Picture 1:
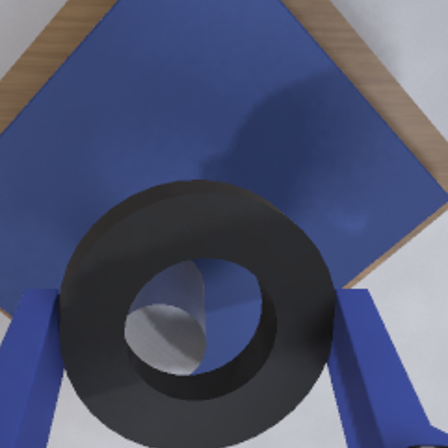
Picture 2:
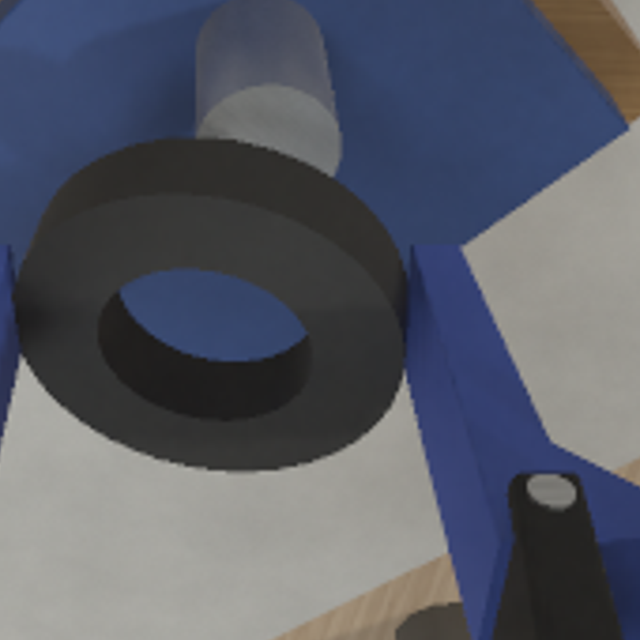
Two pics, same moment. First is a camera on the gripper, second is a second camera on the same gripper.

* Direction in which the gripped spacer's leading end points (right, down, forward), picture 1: [-0.17, -0.40, 0.90]
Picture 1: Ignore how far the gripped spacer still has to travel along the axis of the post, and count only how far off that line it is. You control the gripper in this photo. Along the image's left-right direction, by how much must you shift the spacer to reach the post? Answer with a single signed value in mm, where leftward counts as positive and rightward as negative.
+6.4 mm
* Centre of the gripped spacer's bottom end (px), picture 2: [217, 290]
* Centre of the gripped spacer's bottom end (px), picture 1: [191, 310]
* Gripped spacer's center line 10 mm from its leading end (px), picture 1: [200, 328]
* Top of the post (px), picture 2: [267, 151]
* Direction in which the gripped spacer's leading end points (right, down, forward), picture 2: [0.17, -0.71, 0.68]
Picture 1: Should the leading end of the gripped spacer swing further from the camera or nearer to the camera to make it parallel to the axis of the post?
Nearer
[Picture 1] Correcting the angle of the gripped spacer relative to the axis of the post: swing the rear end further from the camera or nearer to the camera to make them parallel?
Further
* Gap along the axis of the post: 0.0124 m
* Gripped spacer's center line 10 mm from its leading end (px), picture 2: [206, 340]
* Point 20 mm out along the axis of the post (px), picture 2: [274, 233]
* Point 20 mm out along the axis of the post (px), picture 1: [157, 393]
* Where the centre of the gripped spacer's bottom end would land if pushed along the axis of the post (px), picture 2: [217, 239]
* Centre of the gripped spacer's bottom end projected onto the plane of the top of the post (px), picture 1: [191, 284]
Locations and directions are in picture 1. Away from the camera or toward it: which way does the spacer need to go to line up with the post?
away
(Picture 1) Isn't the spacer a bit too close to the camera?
Yes
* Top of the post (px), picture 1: [160, 345]
